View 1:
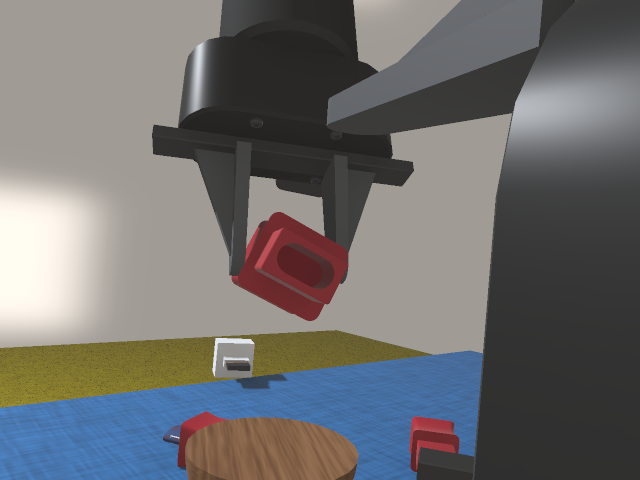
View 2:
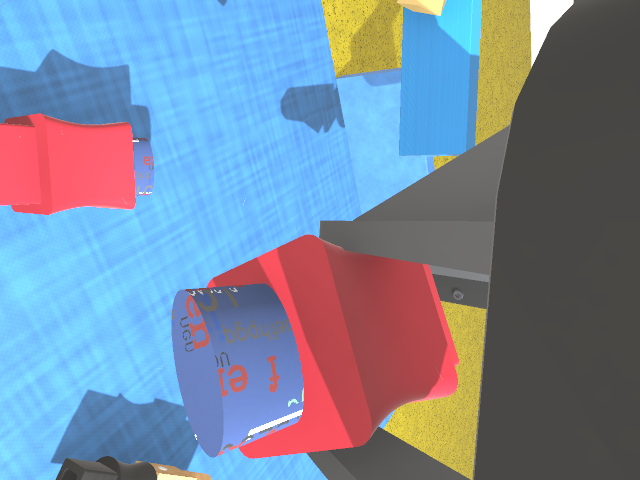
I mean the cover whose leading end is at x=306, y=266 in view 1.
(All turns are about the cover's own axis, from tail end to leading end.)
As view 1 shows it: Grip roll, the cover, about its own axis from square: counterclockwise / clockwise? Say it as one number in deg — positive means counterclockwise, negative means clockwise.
-24

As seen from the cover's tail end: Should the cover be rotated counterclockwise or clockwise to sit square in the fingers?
clockwise

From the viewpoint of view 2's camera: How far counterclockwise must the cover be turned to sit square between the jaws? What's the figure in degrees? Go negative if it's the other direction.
-24

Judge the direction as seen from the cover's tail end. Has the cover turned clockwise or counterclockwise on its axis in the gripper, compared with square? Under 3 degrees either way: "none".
counterclockwise
